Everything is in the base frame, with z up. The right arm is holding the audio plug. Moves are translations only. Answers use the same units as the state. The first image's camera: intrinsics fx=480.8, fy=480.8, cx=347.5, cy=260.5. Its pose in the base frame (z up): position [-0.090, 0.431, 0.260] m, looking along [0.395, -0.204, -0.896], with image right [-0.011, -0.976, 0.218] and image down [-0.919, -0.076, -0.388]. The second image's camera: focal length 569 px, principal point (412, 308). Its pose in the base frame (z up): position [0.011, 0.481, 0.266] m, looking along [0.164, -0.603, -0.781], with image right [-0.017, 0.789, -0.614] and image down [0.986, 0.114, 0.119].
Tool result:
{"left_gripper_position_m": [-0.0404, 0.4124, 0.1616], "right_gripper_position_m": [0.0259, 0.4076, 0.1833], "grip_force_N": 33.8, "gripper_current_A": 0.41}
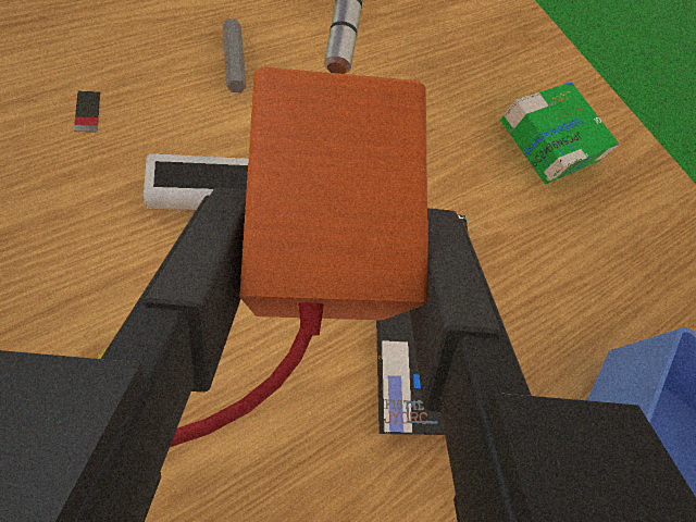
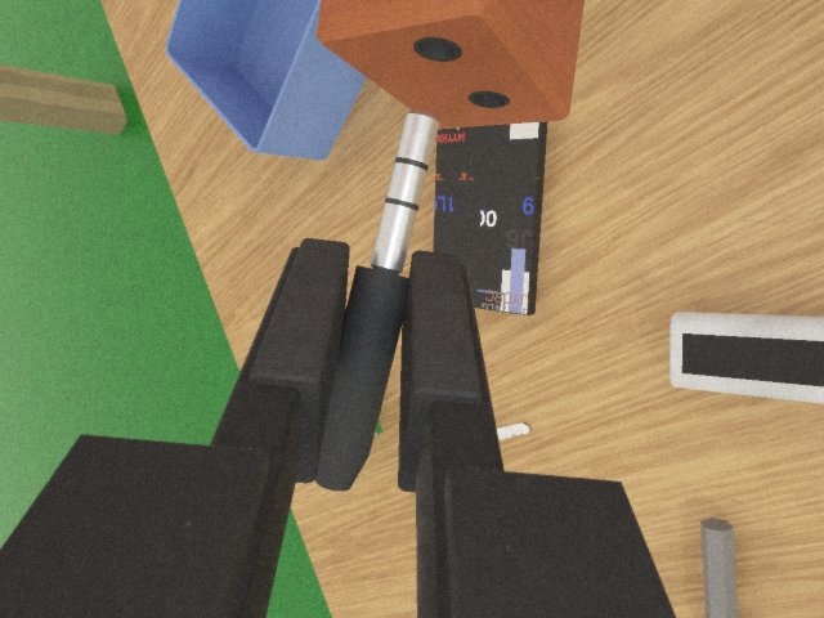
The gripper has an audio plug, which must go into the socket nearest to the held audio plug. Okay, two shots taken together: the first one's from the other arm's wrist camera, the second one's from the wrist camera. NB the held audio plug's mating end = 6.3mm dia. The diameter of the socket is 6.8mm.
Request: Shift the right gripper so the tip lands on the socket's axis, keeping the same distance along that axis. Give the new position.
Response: [0.0249, 0.4121, 0.1875]

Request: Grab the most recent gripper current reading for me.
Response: 0.41 A
